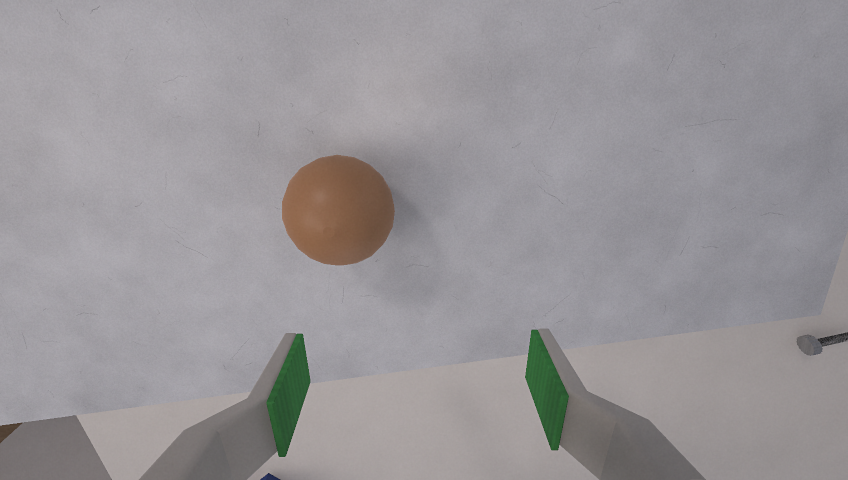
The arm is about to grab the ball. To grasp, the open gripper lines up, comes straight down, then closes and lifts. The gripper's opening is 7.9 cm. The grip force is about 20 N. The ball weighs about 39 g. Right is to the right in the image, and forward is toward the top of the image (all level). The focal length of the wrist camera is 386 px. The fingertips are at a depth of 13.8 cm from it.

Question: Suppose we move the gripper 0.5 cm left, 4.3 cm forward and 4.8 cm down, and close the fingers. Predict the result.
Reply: A finger hits the ball on the way in.

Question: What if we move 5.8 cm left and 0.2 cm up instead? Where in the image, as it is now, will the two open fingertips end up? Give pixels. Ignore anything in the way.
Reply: (139, 364) and (366, 360)
